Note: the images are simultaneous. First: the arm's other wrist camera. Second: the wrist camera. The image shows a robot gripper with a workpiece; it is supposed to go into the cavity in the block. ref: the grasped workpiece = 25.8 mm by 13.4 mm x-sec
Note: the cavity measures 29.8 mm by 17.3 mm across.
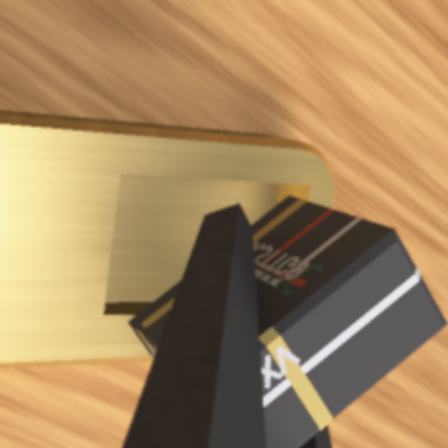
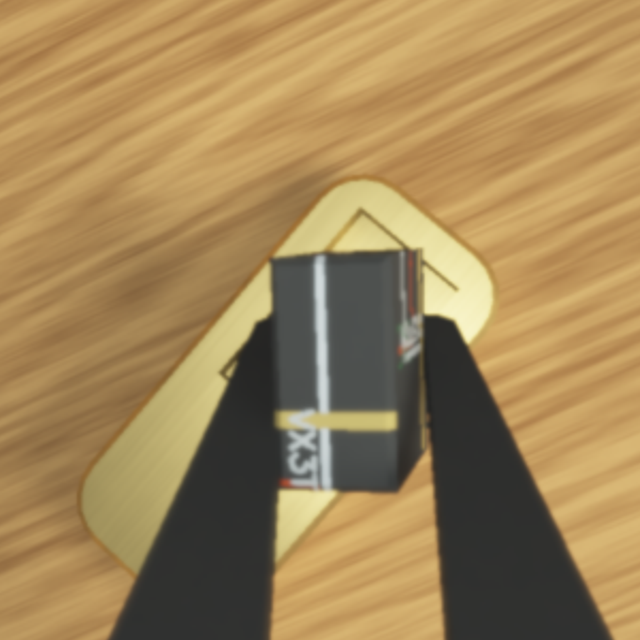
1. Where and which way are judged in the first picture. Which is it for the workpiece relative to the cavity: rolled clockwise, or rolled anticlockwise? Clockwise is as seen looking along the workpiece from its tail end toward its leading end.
Anticlockwise
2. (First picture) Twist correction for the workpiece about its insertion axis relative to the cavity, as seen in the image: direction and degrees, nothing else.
clockwise 41°
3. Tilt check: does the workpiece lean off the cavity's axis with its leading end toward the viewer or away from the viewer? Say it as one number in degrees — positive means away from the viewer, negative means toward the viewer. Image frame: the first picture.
12
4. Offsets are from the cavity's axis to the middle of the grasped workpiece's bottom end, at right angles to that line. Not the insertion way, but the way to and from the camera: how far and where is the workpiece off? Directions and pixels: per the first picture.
3.0 mm too far from the camera
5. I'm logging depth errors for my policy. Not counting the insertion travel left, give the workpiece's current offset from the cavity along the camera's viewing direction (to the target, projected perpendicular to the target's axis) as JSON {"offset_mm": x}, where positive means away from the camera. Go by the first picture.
{"offset_mm": 3.0}
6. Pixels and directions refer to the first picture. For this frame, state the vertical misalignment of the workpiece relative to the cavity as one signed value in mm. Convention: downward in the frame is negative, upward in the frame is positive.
-4.9 mm
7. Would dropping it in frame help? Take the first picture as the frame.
No
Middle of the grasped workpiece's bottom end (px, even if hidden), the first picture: (233, 297)
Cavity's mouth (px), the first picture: (211, 247)
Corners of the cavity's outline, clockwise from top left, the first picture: (120, 173), (311, 185), (291, 311), (103, 315)
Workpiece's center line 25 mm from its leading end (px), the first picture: (330, 351)
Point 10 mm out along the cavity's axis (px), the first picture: (260, 264)
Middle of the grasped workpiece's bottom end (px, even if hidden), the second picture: (374, 348)
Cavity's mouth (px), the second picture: (336, 331)
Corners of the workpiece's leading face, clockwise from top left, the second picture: (328, 257), (417, 254), (421, 440), (333, 438)
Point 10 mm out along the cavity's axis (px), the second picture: (331, 327)
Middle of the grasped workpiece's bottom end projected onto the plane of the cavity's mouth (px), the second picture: (375, 350)
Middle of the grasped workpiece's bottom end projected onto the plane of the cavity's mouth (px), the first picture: (215, 290)
